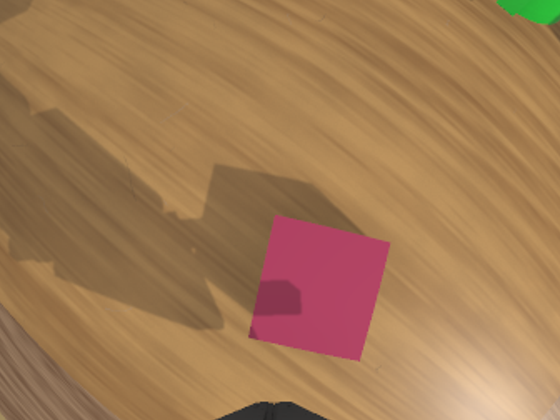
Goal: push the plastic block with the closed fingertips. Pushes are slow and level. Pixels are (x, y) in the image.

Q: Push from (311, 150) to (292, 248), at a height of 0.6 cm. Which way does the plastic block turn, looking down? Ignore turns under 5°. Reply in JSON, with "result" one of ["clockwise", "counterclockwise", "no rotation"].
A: {"result": "counterclockwise"}
